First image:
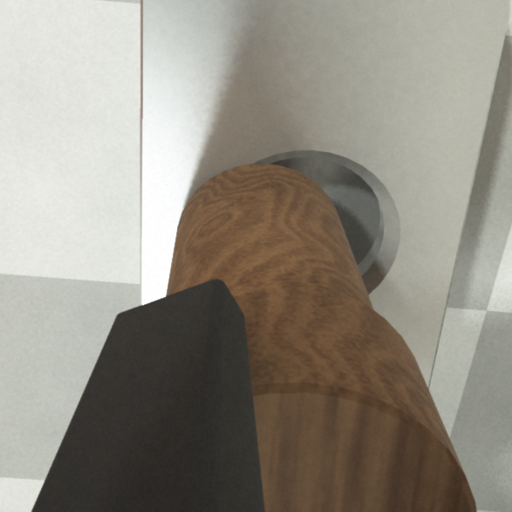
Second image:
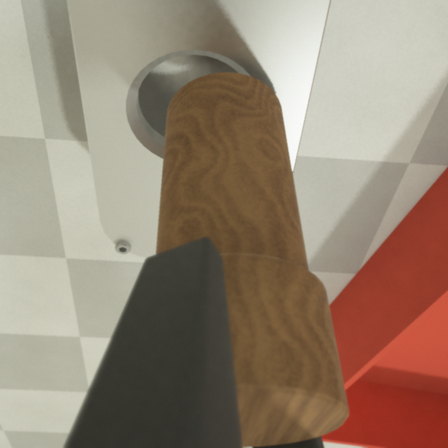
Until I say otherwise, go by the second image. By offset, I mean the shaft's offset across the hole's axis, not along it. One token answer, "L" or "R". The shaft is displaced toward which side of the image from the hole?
R

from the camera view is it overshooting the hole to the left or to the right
to the right

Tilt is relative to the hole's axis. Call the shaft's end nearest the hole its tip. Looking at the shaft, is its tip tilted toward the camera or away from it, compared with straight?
toward

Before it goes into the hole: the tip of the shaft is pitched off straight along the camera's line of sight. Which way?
Toward the lens
